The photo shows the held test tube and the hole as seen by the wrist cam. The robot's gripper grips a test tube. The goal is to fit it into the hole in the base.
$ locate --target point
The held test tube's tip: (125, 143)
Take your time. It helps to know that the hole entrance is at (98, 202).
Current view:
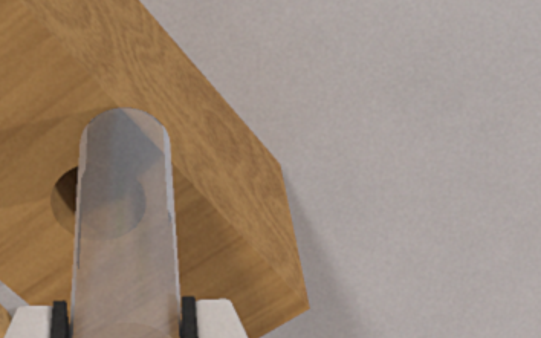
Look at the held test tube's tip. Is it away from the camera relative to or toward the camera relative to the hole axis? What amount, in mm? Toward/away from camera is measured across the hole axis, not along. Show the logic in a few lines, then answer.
Tip at (125, 143), hole at (98, 202)
Gap along the axis ≈ 0.1 mm
Pushed straight in, it lands at (125, 143)
Its miss has a component of 60.2 px toward the camera
Scale that way ≈ 5.5 px/mm
Offset = 60.2 / 5.5 = 10.9 mm
=> toward, 10.9 mm
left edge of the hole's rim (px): (50, 201)
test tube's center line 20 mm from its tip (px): (125, 223)
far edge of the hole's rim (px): (98, 240)
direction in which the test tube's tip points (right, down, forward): [-0.04, -0.65, 0.75]
